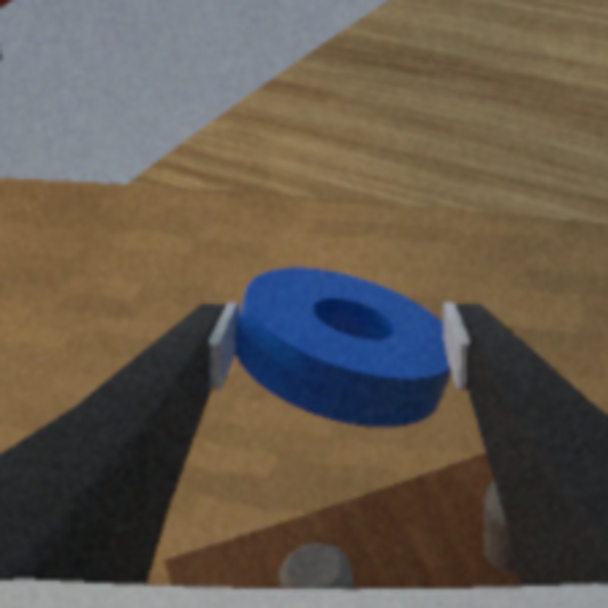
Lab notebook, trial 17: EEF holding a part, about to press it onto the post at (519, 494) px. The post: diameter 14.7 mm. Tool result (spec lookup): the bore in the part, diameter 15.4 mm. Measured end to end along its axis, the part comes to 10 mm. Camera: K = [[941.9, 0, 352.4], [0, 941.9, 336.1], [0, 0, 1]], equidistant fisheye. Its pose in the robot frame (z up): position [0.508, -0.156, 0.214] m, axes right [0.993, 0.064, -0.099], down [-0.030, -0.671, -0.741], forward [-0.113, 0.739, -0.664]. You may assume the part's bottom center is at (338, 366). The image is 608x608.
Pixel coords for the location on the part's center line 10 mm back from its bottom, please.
(353, 319)

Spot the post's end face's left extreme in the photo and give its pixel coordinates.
(494, 495)

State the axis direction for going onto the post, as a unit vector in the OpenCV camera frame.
[0.10, 0.74, 0.66]

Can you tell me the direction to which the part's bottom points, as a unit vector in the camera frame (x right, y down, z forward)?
[-0.29, 0.86, 0.42]

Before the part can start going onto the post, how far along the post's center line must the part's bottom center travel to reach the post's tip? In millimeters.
37 mm

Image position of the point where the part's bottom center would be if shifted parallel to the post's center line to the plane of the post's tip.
(357, 490)

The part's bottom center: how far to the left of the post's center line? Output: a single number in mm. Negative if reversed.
34

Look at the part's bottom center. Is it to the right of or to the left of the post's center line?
left

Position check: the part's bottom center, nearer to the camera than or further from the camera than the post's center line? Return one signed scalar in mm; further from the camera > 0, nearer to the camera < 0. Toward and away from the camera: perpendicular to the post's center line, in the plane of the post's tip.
3

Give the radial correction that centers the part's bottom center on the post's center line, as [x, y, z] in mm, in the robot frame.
[34.4, -1.9, 0.0]

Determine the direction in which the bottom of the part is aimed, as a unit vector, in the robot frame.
[-0.36, -0.29, -0.89]

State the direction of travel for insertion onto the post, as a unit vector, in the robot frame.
[0.00, 0.00, -1.00]

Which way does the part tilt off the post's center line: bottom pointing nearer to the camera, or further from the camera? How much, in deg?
nearer, 17°

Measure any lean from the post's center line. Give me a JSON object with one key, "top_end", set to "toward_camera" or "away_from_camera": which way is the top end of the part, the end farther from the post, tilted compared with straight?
{"top_end": "away_from_camera"}

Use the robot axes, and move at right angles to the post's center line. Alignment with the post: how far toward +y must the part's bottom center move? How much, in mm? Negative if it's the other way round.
-2

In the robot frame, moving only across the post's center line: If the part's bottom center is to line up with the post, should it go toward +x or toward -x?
+x

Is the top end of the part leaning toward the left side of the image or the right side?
Right side

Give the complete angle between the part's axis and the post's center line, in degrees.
27°
